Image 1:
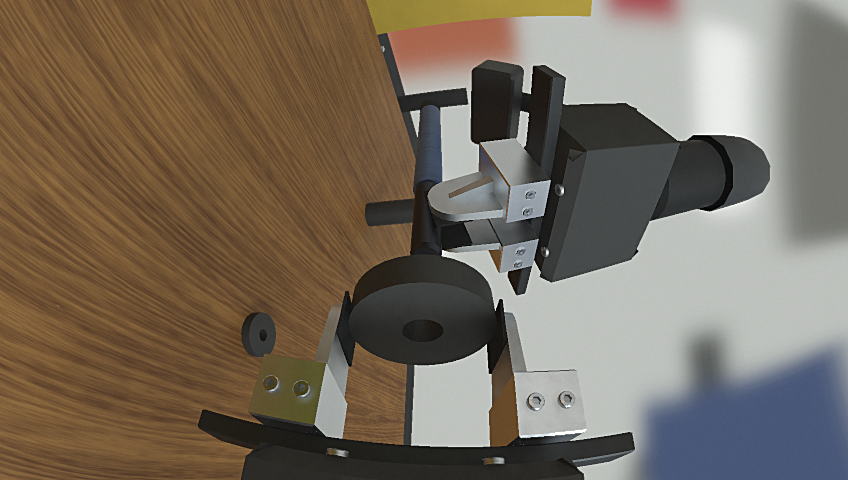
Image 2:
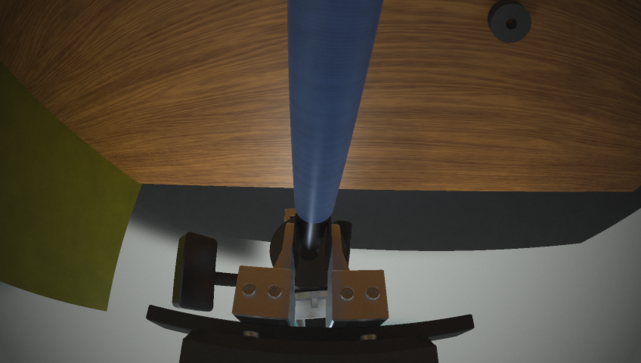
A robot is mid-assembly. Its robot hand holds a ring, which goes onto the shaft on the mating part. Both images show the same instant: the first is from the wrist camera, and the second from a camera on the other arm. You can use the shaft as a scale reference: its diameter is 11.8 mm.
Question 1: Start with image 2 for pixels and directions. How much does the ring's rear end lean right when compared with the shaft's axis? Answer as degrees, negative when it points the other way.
-2
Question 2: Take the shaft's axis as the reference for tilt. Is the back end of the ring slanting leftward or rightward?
It slants leftward.
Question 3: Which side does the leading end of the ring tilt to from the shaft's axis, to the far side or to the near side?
far side
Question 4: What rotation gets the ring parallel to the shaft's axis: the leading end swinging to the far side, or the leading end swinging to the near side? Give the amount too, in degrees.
2° to the near side
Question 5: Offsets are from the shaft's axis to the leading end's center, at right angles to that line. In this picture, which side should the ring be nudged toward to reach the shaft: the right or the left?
It should be nudged toward the right.
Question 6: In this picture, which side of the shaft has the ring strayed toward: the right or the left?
It has strayed toward the left.
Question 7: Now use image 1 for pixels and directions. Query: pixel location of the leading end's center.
(422, 303)
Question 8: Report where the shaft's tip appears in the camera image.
(426, 256)
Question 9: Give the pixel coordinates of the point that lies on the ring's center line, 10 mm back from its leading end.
(422, 329)
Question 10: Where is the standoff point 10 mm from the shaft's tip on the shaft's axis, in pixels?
(425, 276)
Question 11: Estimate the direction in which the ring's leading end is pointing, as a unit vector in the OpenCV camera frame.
[0.00, -0.66, 0.75]
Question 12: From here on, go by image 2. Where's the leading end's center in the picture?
(308, 250)
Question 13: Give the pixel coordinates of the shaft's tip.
(311, 239)
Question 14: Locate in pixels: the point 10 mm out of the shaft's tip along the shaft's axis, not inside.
(310, 245)
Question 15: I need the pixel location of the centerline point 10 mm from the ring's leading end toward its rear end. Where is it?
(307, 254)
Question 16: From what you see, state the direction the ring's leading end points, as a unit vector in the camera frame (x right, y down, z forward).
[0.10, -0.52, -0.85]
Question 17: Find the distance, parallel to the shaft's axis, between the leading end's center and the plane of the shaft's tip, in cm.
2.2 cm
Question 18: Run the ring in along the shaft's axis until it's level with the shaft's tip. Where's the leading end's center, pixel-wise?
(309, 238)
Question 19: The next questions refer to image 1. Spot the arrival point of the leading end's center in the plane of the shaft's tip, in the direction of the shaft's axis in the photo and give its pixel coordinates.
(424, 254)
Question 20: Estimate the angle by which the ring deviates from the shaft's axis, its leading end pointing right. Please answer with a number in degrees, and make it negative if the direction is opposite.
-2
